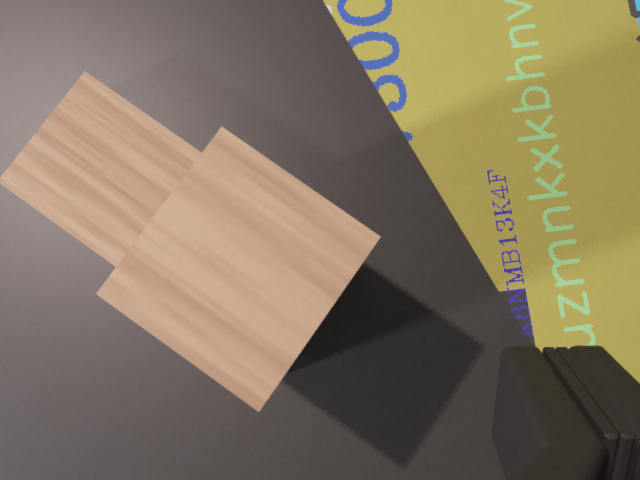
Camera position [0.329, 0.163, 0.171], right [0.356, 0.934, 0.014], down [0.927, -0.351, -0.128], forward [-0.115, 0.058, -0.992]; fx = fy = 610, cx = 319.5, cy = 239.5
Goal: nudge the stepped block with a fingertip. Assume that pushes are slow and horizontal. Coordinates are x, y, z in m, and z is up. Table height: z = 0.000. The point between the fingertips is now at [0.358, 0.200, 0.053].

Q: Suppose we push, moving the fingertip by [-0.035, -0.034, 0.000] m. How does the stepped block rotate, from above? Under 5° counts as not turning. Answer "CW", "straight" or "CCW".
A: straight

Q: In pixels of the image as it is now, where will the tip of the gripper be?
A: [311, 284]

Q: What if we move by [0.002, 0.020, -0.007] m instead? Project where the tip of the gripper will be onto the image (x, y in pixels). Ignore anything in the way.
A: [627, 363]

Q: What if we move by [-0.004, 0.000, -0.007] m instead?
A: [524, 370]
